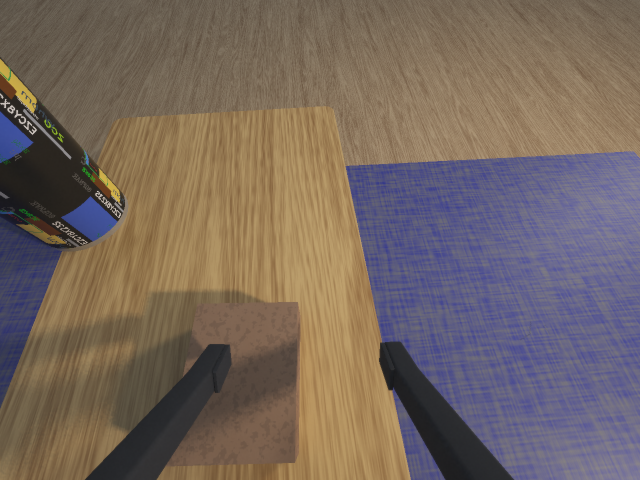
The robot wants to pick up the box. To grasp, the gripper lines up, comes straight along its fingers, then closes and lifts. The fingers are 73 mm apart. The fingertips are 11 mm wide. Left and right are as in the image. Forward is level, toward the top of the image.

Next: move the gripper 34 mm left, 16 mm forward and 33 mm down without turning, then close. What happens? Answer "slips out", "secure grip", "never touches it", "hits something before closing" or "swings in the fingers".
secure grip

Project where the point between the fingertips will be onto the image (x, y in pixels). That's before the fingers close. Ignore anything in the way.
(252, 335)

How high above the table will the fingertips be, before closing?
13 mm

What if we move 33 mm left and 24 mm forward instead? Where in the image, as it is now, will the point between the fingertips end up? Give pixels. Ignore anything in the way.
(245, 304)

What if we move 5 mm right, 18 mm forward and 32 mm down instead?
(316, 330)
